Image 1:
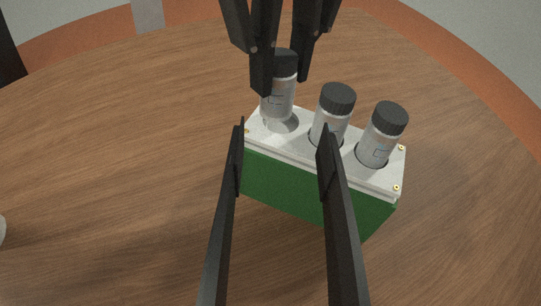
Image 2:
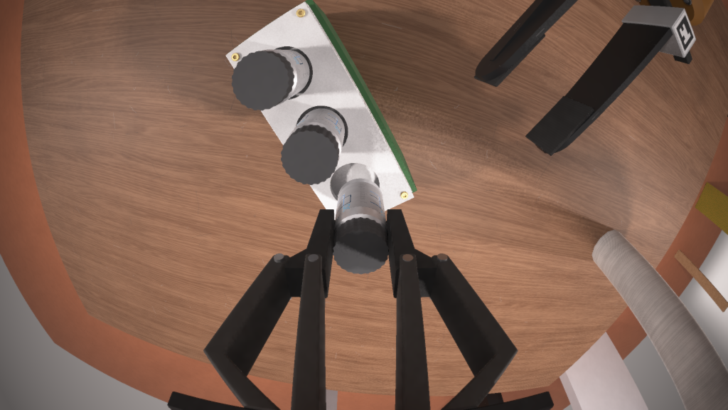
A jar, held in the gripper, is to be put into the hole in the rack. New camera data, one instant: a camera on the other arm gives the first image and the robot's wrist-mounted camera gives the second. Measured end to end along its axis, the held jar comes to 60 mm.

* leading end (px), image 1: [275, 112]
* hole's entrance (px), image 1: [280, 120]
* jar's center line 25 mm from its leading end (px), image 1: [277, 90]
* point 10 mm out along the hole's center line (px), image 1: [281, 112]
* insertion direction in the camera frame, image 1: [-0.06, 0.63, 0.77]
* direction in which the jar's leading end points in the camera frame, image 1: [-0.05, 0.64, 0.77]
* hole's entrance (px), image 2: [354, 186]
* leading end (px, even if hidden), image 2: [360, 197]
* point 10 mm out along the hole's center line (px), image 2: [354, 192]
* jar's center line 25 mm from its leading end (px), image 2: [360, 217]
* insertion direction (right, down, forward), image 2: [0.00, -0.49, 0.87]
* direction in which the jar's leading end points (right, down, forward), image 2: [-0.01, -0.50, 0.86]
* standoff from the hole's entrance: 8.0 mm
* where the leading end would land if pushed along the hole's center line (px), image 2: [360, 191]
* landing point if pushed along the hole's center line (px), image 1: [274, 119]
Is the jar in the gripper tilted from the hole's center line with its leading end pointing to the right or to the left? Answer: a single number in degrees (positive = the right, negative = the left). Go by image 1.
+1
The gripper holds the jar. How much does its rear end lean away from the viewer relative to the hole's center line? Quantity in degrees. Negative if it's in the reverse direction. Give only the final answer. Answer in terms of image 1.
0
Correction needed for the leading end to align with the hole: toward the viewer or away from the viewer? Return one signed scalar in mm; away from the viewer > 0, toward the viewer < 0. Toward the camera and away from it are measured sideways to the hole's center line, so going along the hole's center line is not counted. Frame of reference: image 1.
-0.7
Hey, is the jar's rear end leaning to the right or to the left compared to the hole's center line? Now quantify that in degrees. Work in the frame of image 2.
0 deg
